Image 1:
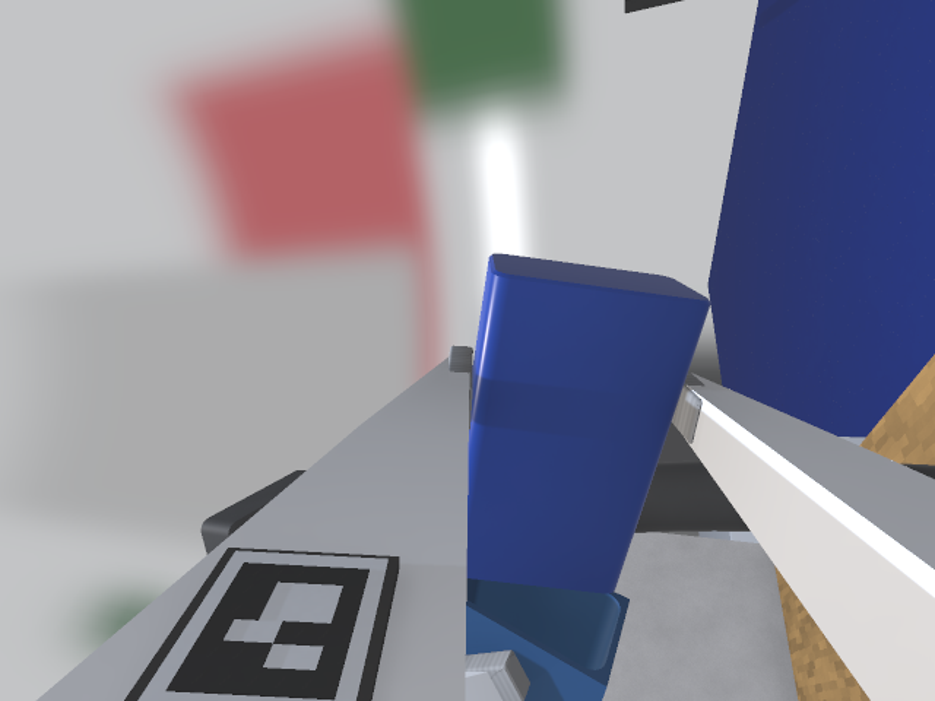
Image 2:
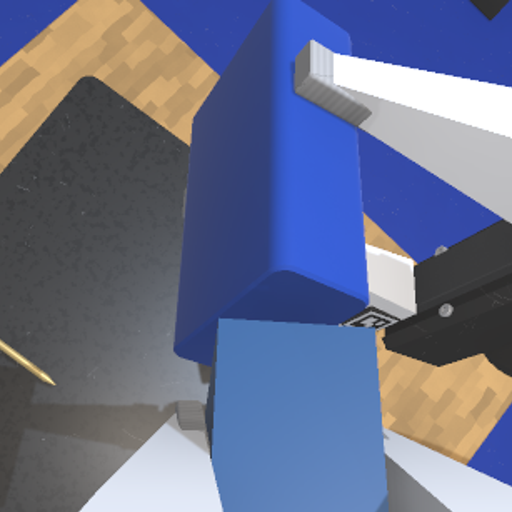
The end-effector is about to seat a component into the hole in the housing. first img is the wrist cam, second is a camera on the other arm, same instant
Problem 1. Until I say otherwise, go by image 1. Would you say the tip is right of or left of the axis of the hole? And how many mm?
left, 3.7 mm

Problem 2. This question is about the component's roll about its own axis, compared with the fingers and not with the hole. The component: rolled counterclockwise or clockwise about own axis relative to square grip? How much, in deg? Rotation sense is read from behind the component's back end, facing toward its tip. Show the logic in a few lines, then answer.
Across its tip, its midline runs from [450, 542] to [604, 560]
Square in the fingers, that would run from [450, 542] to [604, 560]
So it's rolled about 0°
So: 0°

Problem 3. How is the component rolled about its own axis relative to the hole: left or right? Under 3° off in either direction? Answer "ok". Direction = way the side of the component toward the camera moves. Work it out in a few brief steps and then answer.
Across its tip, its midline runs from [450, 542] to [604, 560]
Matched to the hole, that would run from [460, 518] to [604, 589]
So it's rolled about 28° right
So: right

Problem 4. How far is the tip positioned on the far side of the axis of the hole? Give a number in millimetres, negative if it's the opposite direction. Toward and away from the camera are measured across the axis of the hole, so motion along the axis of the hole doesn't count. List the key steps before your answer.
Image 1: tip at [528, 551], hole at [531, 591]
Image 2: tip at [260, 332], hole at [273, 378]
Let g be the gap along the axis, d the offset away from image 1's camera, and s the offset to the right in image 1
s ≈ -3.7 mm
In image 1 it looks 10.4 mm out along the axis: 0.69 g + 0.73 d + 0.01 s = 10.4
In image 2 it looks -3.2 mm across the axis (right is positive): -0.93 d - 0.36 s = -3.2
Solving: g = 10.0 mm, d = 4.9 mm
So: +4.9

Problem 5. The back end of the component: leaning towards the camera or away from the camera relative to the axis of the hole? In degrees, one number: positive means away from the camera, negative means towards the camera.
0
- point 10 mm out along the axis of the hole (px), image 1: [537, 567]
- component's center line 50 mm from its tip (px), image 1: [560, 409]
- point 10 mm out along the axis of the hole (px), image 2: [273, 342]
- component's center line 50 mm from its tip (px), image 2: [263, 177]
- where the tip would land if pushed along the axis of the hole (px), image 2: [260, 369]
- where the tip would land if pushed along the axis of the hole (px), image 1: [522, 575]
